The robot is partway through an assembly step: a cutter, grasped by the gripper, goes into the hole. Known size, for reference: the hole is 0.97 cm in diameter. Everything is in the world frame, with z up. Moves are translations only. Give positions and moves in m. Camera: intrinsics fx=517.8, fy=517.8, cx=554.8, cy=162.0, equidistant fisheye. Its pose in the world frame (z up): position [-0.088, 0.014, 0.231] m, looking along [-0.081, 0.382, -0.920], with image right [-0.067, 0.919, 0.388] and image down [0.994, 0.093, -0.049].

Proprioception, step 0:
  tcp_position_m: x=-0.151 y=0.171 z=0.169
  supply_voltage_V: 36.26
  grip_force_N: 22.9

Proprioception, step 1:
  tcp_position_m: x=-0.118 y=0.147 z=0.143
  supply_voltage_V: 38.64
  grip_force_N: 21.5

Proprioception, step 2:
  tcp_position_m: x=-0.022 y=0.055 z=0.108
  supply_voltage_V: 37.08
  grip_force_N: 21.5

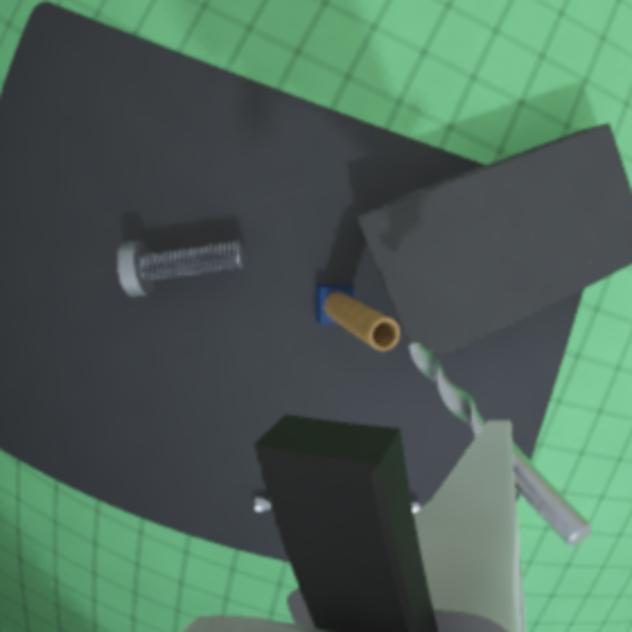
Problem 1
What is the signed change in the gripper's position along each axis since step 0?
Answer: x=0.129 y=-0.116 z=-0.061
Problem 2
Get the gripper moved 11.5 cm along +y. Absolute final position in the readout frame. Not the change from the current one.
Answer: x=-0.022 y=0.170 z=0.108
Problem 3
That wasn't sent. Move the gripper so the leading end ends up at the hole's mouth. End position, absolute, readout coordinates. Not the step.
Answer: x=-0.021 y=0.045 z=0.090
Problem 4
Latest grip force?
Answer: 21.5 N
